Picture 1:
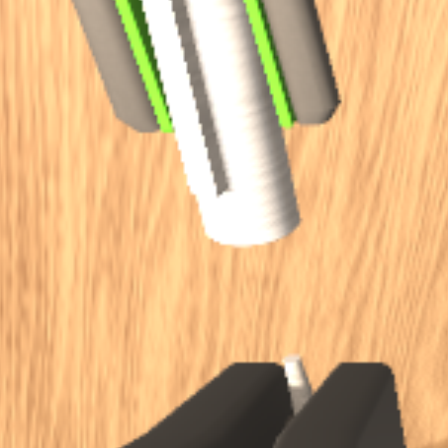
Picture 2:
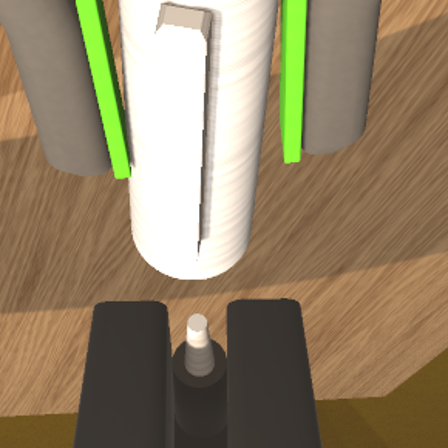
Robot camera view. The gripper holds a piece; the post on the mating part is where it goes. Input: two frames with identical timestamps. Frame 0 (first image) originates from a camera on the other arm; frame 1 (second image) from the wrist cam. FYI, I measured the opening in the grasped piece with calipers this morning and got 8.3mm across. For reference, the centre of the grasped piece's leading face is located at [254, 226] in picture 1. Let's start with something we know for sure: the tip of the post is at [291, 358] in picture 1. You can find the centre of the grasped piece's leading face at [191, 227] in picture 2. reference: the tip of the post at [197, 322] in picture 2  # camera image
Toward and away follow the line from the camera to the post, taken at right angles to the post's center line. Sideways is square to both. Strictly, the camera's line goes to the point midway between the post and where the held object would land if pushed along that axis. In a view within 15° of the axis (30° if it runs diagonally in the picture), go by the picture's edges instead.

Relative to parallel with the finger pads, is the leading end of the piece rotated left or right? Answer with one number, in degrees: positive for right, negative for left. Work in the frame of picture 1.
-5
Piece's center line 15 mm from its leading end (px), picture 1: [229, 119]
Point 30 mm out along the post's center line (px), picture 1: [236, 165]
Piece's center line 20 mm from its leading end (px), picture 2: [195, 98]
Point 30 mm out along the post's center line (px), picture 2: [188, 177]
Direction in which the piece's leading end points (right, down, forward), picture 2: [-0.05, 0.27, 0.96]
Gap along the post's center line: 21.2 mm
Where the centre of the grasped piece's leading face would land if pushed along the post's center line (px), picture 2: [197, 322]
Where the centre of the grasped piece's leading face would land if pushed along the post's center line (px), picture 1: [291, 358]
